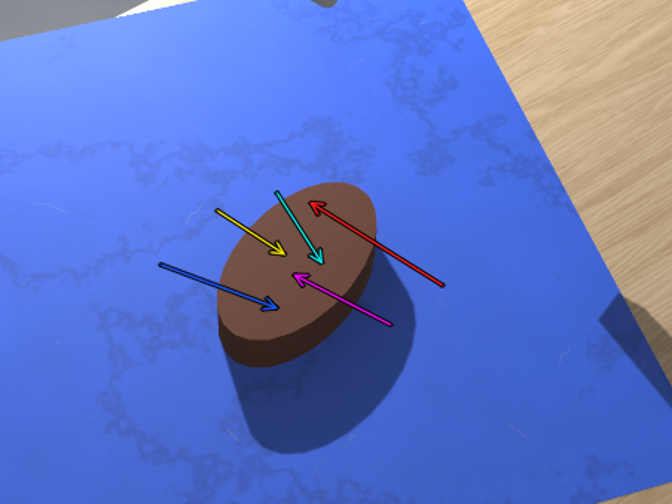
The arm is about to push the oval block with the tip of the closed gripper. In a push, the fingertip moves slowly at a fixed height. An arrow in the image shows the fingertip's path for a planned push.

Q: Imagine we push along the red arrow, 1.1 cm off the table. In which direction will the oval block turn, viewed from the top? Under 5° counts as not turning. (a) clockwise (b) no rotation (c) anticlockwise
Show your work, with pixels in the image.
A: The push goes from [442, 285] to [311, 202].
In the image, it goes mostly left.
The center of mass is at [298, 272].
The push's line passes above the center of mass.
Pushing left, above the center of mass, turns it counterclockwise.
Answer: c
